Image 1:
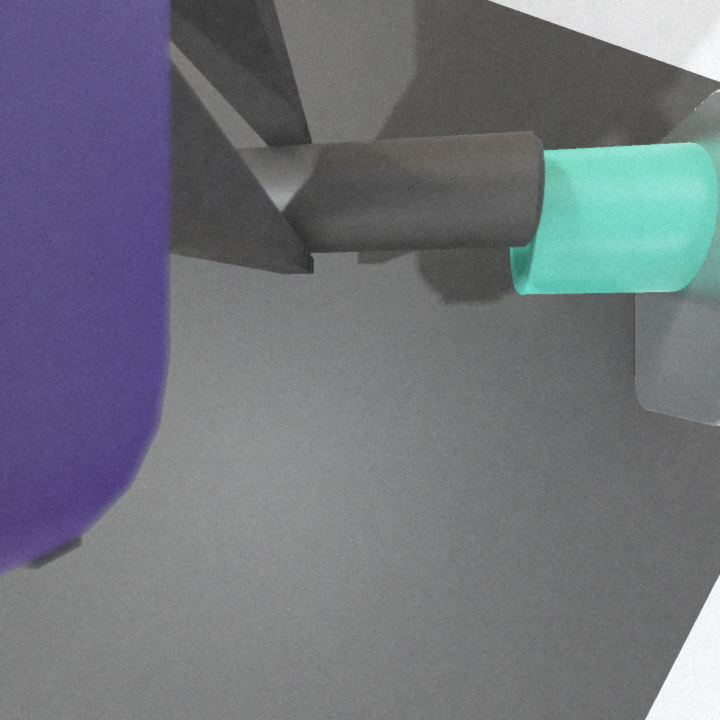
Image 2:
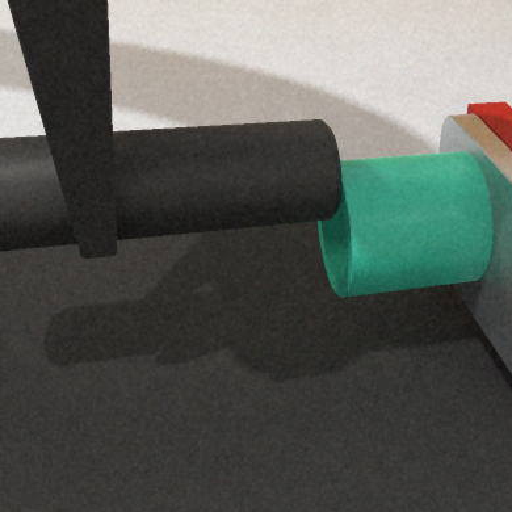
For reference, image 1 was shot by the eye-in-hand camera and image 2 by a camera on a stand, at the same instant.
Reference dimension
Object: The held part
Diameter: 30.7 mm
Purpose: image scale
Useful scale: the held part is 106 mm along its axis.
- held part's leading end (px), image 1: (533, 190)
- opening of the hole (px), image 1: (521, 225)
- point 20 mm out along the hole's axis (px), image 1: (457, 227)
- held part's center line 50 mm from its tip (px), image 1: (356, 198)
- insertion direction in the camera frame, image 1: [0.99, 0.00, -0.13]
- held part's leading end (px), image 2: (330, 169)
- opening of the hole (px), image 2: (333, 230)
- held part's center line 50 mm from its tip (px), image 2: (163, 182)
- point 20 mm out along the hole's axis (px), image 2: (270, 236)
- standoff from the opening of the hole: 0 mm
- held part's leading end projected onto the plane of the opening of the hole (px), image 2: (330, 169)
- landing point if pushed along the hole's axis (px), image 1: (534, 190)
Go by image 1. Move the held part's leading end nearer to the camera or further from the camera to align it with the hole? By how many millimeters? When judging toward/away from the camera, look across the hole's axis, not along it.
further, 17 mm
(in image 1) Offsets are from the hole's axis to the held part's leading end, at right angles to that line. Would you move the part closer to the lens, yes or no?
No
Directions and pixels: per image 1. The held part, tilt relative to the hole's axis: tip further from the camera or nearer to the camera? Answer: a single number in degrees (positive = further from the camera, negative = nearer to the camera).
0
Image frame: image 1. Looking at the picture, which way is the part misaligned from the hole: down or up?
Up
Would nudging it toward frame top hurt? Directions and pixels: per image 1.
Yes
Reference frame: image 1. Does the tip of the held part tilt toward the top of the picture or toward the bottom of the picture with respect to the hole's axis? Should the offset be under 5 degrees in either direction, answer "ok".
ok
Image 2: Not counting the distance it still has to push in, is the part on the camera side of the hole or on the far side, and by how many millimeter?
On the camera side, 5 mm.
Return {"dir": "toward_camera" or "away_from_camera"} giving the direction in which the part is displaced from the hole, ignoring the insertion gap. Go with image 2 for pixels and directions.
{"dir": "toward_camera"}
